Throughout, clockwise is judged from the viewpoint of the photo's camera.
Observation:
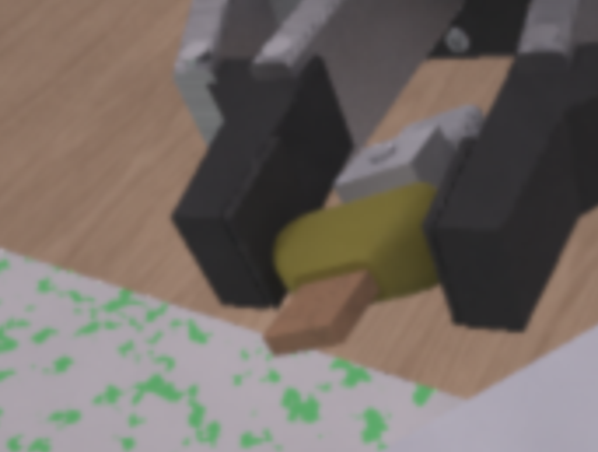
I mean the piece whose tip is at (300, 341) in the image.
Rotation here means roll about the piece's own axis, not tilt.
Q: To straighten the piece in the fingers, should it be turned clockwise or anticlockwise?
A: clockwise
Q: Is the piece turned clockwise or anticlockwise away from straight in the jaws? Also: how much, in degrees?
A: anticlockwise, 17 deg
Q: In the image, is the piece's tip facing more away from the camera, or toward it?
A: toward
